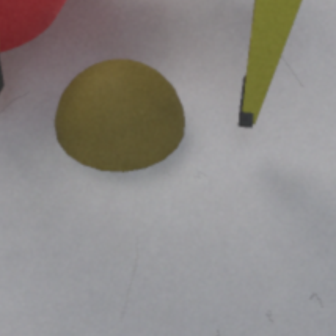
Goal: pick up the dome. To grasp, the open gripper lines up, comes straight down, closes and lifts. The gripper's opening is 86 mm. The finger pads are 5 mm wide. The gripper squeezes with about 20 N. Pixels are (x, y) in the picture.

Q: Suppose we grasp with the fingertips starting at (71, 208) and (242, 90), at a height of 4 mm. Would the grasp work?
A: No.
